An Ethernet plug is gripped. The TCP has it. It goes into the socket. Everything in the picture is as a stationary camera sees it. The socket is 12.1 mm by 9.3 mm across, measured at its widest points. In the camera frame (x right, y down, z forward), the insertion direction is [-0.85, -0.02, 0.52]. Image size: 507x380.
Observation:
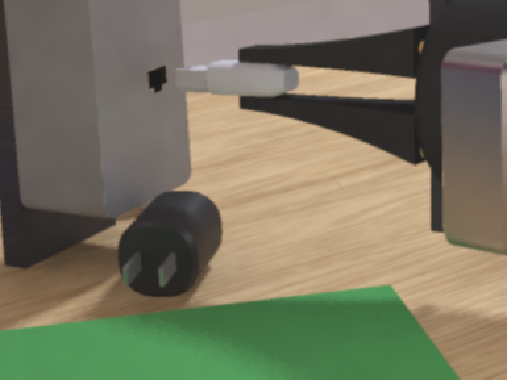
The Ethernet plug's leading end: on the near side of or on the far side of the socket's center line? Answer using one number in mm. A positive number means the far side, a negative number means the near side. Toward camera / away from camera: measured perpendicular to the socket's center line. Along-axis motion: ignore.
0
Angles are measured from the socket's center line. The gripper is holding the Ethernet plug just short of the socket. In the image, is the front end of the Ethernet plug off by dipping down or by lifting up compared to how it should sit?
down
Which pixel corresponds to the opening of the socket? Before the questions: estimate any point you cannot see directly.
[157, 77]
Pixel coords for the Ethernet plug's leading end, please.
[184, 76]
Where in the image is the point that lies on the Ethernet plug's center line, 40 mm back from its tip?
[275, 79]
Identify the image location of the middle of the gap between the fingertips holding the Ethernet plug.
[246, 76]
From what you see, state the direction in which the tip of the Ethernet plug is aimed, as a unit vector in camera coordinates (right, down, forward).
[-0.85, 0.01, 0.52]
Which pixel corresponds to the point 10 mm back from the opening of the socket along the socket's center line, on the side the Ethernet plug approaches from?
[179, 78]
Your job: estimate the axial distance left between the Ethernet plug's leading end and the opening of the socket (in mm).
12 mm
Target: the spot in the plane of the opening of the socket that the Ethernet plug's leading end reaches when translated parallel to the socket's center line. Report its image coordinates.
[157, 74]
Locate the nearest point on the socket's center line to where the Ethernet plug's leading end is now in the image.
[184, 79]
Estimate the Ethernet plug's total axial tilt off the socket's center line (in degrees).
2°
